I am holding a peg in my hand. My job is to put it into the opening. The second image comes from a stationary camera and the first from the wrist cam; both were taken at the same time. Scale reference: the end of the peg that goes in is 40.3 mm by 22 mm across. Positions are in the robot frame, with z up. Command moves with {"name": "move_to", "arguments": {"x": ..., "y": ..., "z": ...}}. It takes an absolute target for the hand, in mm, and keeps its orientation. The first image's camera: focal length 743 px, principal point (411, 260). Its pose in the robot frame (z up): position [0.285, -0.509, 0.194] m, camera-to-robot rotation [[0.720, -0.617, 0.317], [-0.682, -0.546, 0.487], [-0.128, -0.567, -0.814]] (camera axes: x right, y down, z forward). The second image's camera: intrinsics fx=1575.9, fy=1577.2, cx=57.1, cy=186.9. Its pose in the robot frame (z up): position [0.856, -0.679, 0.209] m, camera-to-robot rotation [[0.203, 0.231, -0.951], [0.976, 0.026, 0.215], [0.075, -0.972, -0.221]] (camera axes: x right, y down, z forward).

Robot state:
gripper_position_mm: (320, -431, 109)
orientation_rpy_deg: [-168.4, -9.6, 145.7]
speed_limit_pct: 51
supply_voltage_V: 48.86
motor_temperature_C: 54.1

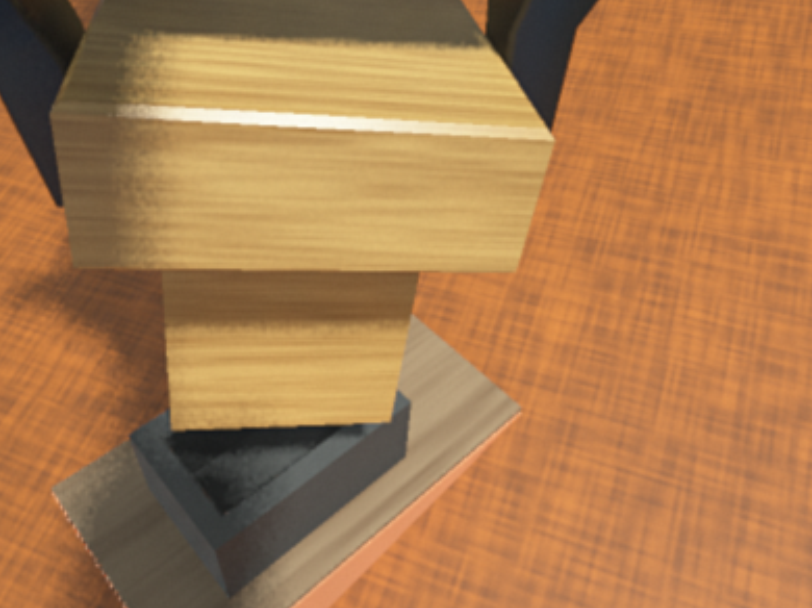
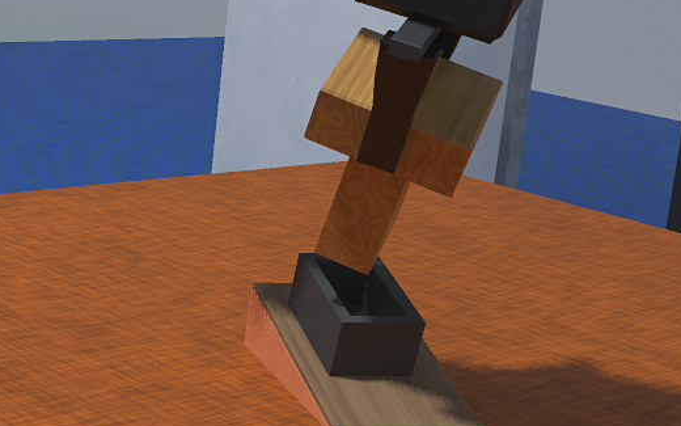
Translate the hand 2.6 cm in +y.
{"name": "move_to", "arguments": {"x": 320, "y": -405, "z": 109}}
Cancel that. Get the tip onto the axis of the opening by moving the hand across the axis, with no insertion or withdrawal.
{"name": "move_to", "arguments": {"x": 321, "y": -424, "z": 109}}
